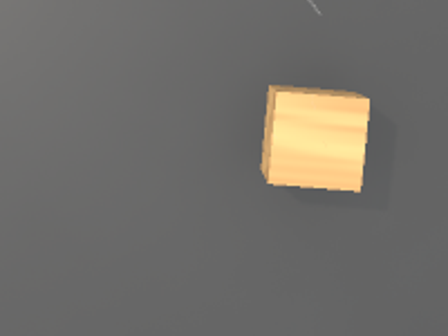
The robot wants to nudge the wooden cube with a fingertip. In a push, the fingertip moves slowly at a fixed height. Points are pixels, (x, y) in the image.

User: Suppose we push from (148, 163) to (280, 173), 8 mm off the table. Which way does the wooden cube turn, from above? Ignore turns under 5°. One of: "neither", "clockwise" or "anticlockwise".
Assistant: anticlockwise
